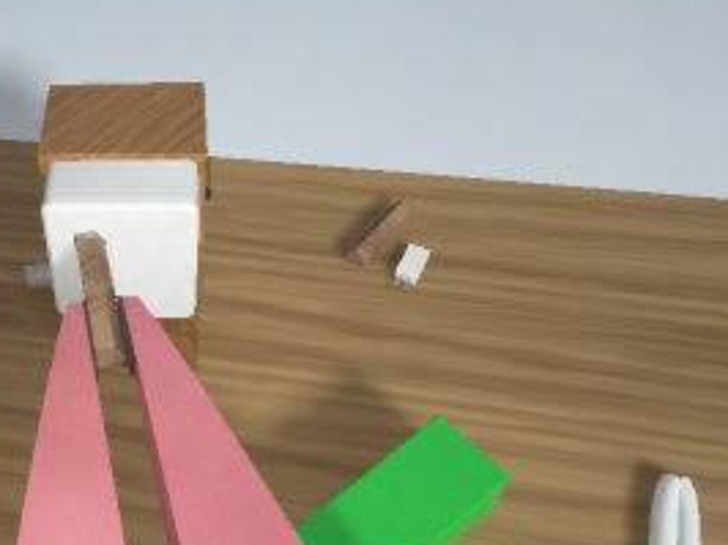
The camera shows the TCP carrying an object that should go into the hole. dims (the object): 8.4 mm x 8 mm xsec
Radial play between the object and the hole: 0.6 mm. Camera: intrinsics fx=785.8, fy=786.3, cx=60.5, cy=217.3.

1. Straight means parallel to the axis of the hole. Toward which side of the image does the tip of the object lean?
Left

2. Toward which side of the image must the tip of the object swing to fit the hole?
Right
